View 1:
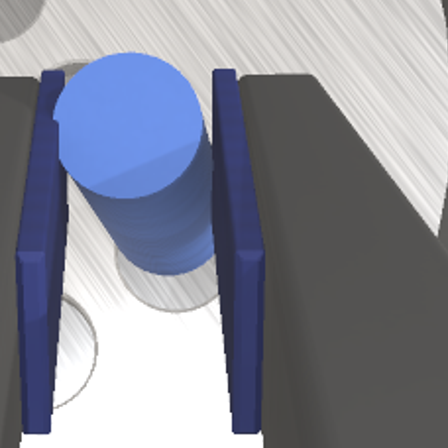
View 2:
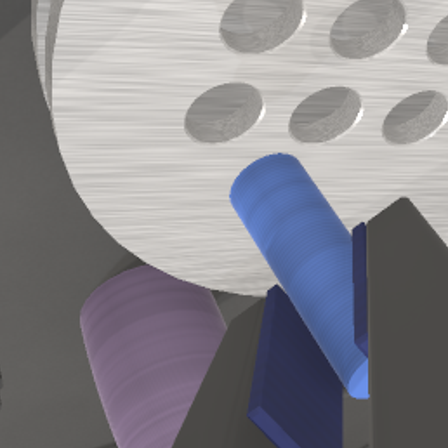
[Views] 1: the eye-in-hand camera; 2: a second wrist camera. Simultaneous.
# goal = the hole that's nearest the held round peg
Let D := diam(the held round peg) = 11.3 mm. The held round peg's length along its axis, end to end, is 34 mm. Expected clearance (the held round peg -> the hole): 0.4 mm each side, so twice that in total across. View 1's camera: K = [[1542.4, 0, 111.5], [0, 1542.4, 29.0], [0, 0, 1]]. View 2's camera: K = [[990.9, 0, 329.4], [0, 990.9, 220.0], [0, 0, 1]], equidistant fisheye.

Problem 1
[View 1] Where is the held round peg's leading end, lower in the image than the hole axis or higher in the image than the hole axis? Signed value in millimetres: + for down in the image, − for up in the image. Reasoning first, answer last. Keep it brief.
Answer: Tip at x=168, y=216, hole at x=175, y=250
Gap along the axis ≈ 14.5 mm
Pushed straight in, it lands at x=166, y=241
Its miss has a component of 9.6 px up in the image
Scale that way ≈ 9.59 px/mm
Offset = 9.6 / 9.59 = 1.0 mm
Final answer: -1.0
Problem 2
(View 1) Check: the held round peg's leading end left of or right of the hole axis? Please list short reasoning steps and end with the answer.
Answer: Tip at x=168, y=216, hole at x=175, y=250
Gap along the axis ≈ 14.5 mm
Pushed straight in, it lands at x=166, y=241
Its miss has a component of 8.7 px left
Scale that way ≈ 9.62 px/mm
Offset = 8.7 / 9.62 = 0.9 mm
Final answer: left
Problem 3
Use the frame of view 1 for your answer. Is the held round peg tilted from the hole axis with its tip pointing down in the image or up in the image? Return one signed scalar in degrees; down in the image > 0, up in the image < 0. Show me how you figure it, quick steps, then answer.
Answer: Tip at x=168, y=216
30 mm back along its center line: x=132, y=137
If it were straight, that would be at x=175, y=148
The difference has a component of 11.4 px up in the image
At about 12.76 px/mm, that's 11.4 / 12.76 = 0.9 mm
Its tail end leans asin(0.9 / 30) = 2° that way, so its tip points down in the image
Final answer: 2
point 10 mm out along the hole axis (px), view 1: x=177, y=235
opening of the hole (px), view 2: x=225, y=115
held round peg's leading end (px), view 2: x=266, y=184
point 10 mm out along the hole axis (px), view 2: x=246, y=162
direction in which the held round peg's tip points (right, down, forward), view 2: [-0.47, -0.68, 0.56]
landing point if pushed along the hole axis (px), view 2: x=233, y=114
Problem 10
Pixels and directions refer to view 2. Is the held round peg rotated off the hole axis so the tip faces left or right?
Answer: left
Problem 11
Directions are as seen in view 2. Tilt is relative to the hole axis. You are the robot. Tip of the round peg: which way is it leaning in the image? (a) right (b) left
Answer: b
